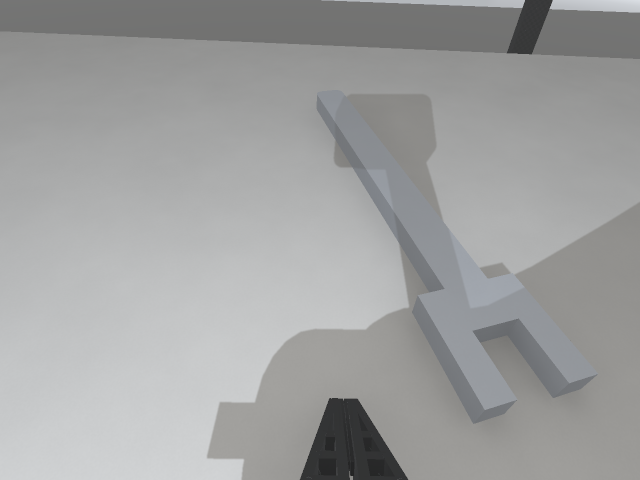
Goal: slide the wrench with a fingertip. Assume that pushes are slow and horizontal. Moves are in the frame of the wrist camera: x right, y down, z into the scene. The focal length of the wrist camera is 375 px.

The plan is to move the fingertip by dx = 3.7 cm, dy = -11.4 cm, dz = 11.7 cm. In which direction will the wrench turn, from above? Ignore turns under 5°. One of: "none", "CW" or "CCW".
CW
